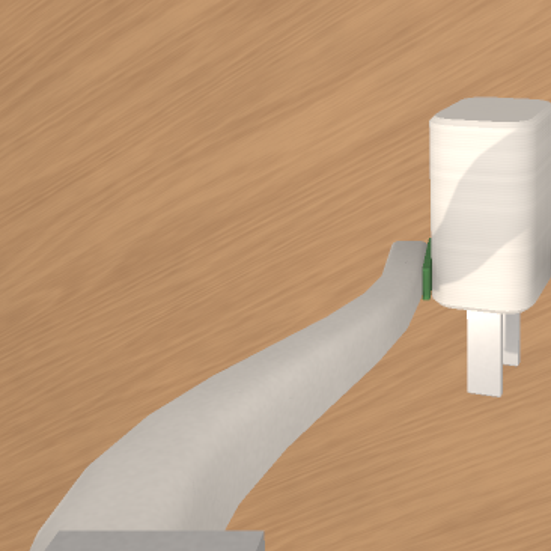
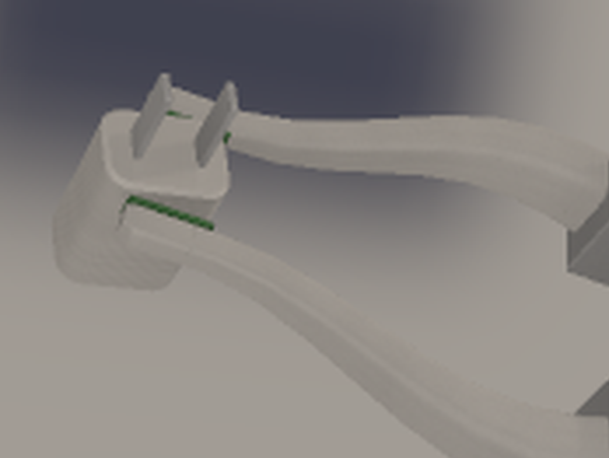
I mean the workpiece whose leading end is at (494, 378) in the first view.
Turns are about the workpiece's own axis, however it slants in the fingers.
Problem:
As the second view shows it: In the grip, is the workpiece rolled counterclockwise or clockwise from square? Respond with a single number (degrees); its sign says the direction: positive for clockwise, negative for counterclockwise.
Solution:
-15.9
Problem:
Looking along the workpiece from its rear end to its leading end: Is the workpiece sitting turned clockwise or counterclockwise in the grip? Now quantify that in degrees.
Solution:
clockwise, 15.9 deg
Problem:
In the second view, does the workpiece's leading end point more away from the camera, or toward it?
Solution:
toward
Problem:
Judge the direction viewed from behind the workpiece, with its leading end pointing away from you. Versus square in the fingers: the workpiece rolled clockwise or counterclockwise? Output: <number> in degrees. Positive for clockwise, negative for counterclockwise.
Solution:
15.9
